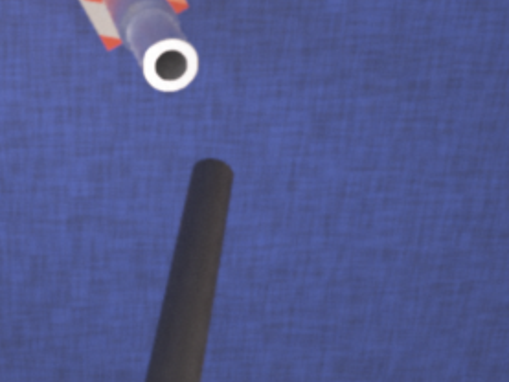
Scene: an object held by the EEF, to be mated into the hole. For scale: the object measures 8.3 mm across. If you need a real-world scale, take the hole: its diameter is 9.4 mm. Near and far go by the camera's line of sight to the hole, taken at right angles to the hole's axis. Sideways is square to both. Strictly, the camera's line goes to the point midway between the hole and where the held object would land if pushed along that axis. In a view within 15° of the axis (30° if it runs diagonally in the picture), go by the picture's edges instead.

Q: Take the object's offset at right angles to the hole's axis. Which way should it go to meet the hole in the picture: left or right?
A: Right

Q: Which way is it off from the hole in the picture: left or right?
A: Left

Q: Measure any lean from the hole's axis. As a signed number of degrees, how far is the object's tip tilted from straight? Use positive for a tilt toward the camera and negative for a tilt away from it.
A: +5°

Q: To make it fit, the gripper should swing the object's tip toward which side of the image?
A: Left

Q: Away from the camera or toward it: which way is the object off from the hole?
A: away

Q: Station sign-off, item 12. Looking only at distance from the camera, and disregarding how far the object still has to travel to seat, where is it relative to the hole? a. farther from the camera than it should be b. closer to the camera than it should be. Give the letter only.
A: a
